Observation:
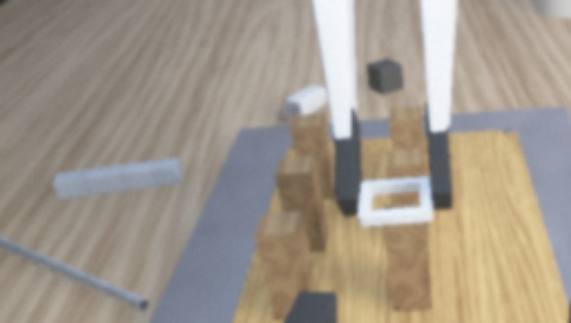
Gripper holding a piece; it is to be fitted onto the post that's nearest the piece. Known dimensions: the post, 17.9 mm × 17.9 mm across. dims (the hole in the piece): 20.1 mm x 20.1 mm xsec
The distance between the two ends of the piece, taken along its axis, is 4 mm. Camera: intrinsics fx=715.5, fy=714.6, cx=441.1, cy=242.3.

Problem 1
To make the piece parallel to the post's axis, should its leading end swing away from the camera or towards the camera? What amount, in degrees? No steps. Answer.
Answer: 0°

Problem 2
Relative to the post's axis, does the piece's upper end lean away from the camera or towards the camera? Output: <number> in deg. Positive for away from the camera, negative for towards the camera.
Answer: 0

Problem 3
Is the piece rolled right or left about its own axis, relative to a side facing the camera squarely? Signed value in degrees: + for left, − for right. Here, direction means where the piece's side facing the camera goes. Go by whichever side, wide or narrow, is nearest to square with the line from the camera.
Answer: 4

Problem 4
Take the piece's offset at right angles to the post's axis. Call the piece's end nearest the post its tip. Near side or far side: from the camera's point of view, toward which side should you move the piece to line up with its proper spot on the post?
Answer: Far side

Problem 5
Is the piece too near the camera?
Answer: Yes

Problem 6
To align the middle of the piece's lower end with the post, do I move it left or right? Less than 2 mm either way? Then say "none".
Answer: Right

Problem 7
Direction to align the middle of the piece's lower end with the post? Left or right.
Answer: Right
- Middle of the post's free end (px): (404, 214)
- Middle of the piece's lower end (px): (396, 205)
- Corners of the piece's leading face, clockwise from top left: (363, 190), (430, 185), (432, 221), (359, 226)
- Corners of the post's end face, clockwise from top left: (384, 205), (424, 202), (425, 223), (382, 226)
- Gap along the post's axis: 15 mm
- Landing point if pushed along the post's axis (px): (399, 237)
